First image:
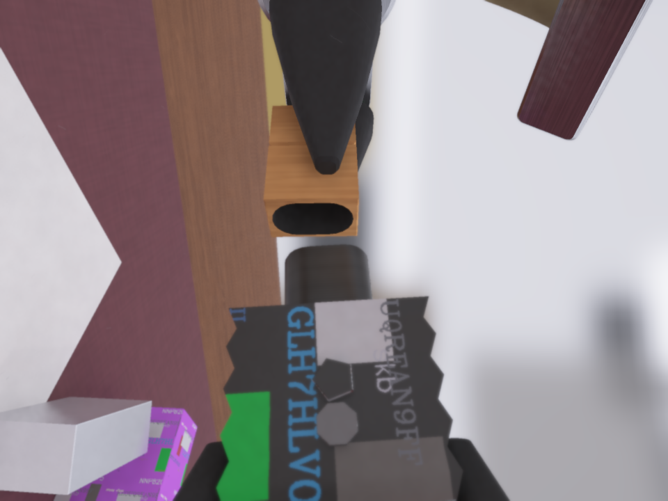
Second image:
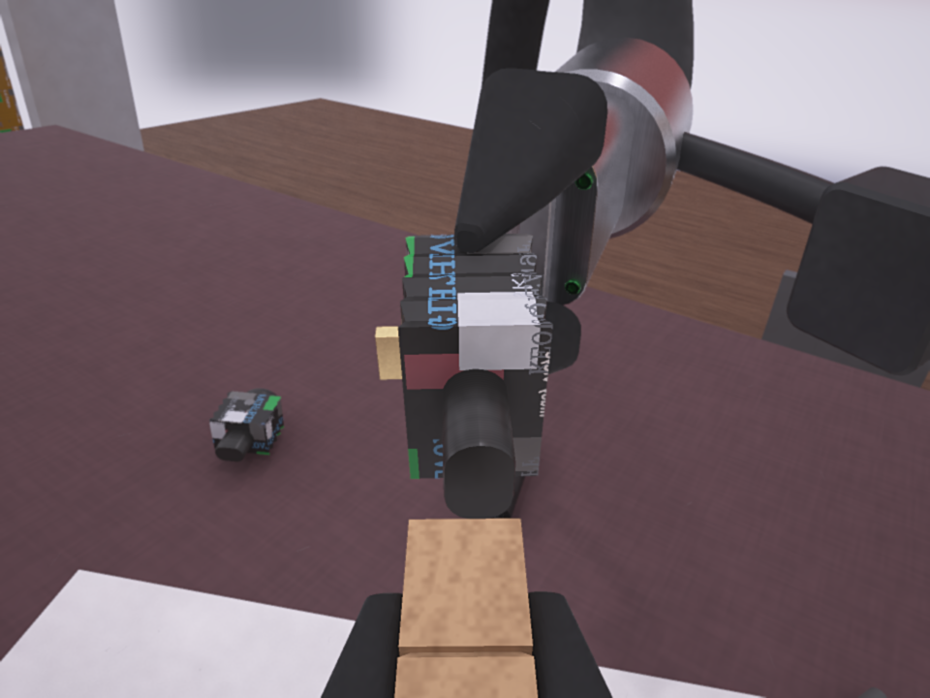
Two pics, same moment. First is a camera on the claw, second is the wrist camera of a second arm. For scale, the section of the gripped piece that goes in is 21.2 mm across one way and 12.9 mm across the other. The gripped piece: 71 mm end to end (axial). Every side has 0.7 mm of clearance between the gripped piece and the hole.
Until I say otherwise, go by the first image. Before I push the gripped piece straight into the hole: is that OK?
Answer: No. Tilt the gripped piece's tail end 3° left, pivoting on its tip. Shift the gripped piece 3.6 mm left and 2.8 mm to the far side. Then push it straight in.
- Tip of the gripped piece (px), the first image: (326, 258)
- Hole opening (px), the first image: (312, 219)
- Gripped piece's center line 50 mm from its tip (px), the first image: (339, 473)
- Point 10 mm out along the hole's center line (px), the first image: (312, 249)
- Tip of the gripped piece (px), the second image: (479, 484)
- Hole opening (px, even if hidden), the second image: (465, 568)
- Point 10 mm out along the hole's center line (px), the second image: (464, 519)
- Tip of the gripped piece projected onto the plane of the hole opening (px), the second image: (481, 554)
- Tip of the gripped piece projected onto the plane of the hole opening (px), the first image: (325, 213)

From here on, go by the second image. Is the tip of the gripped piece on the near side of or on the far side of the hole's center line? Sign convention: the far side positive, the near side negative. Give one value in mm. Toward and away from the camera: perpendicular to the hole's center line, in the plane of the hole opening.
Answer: -3.7

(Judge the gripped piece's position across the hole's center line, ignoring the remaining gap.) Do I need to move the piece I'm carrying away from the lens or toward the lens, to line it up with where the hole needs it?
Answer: I need to move it away from the lens.
